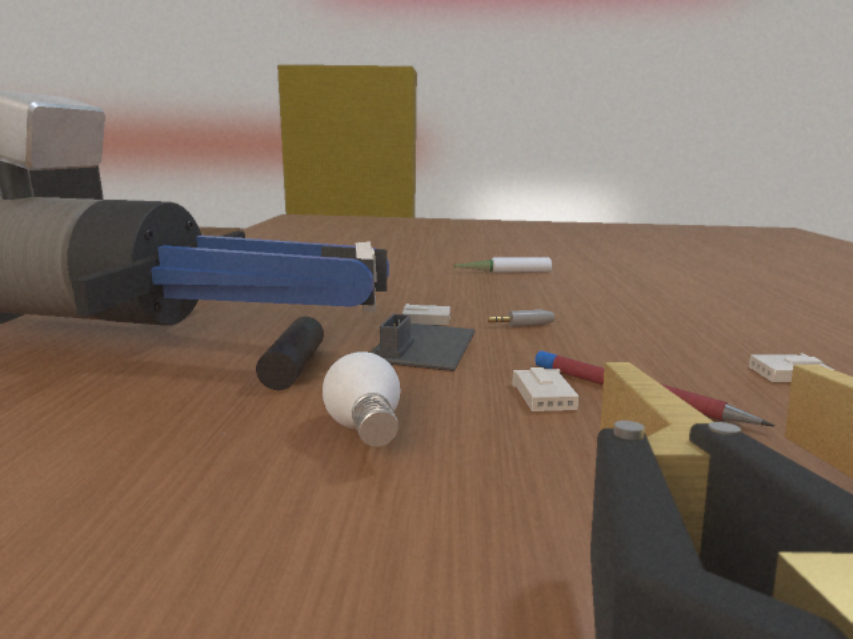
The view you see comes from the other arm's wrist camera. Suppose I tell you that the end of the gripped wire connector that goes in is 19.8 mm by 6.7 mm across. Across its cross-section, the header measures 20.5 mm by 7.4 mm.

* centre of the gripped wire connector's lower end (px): [368, 302]
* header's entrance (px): [395, 320]
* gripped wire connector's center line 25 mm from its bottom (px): [364, 257]
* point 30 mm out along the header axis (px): [395, 262]
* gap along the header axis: 11 mm
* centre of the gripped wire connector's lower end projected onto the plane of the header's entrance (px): [369, 323]
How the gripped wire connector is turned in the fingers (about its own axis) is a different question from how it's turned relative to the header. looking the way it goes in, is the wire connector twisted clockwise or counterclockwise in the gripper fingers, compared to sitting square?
counterclockwise
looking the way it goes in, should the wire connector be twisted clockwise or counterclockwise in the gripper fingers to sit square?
clockwise
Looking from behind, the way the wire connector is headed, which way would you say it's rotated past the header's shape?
Counterclockwise.
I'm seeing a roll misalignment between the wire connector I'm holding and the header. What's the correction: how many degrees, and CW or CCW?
22° CW
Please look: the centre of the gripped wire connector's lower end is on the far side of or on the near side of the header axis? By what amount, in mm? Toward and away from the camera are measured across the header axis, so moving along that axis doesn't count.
Unclear from this view: somewhere between 8 mm to the near side and 2 mm to the far side. A closer look or another angle would help.
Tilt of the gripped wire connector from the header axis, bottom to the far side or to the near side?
far side
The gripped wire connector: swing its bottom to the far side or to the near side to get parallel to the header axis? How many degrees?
near side, 15°
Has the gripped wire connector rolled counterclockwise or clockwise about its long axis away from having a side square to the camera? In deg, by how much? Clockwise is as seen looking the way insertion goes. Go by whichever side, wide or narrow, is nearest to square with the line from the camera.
counterclockwise, 1°
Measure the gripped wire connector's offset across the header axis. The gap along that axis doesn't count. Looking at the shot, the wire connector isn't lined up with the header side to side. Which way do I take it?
Right
